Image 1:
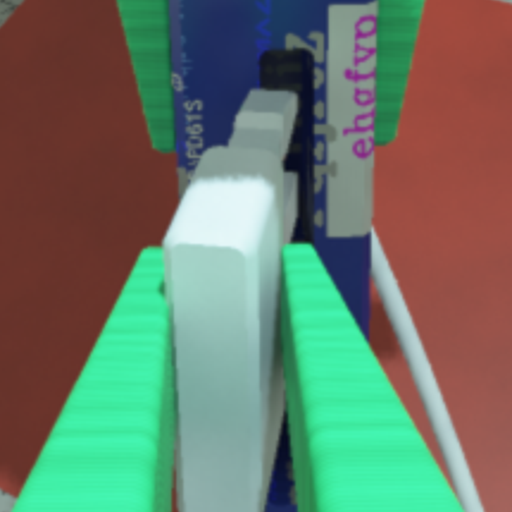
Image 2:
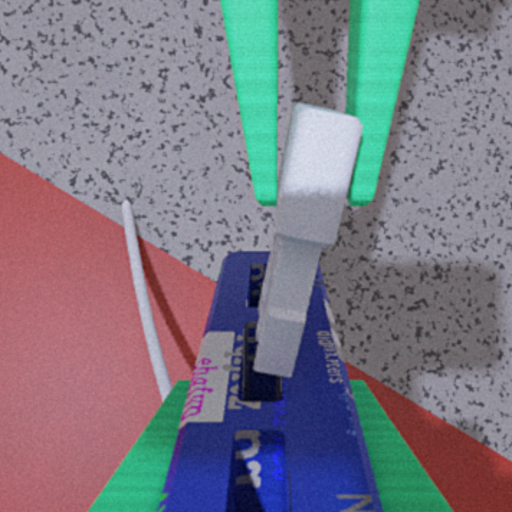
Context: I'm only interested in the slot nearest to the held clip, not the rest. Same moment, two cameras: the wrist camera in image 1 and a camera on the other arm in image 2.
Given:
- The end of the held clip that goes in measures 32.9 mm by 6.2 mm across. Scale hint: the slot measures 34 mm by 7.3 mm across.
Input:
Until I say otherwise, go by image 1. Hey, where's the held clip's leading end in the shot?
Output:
(273, 191)

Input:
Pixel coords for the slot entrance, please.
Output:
(287, 166)

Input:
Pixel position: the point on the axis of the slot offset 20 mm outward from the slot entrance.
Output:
(299, 243)

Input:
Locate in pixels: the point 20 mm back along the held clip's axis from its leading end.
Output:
(249, 274)

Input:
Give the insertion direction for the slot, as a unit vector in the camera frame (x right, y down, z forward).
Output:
[-0.01, -0.37, 0.93]

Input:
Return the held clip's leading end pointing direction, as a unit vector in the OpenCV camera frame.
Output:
[0.19, -0.38, 0.90]

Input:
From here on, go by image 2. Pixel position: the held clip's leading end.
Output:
(272, 339)

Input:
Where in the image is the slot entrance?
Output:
(261, 356)

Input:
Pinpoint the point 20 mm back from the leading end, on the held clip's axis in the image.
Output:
(296, 234)

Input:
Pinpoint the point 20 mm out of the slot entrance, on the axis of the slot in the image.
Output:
(260, 248)

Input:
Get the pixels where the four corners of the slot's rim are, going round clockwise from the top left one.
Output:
(244, 321), (280, 321), (283, 402), (236, 402)

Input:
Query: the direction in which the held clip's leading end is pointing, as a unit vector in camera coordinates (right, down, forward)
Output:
[-0.20, 0.94, 0.28]

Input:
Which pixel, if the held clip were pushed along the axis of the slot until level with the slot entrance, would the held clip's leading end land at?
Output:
(272, 350)

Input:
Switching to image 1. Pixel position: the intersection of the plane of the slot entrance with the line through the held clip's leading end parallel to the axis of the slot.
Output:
(273, 183)

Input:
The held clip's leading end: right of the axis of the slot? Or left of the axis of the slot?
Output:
left

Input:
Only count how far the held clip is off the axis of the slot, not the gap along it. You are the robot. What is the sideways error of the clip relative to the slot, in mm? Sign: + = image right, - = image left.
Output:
-2.3 mm

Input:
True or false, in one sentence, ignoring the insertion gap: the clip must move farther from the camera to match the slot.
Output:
False, it must not move farther from the camera.

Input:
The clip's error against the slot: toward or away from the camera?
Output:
Away

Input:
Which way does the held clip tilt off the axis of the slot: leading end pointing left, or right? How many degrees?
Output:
12° right
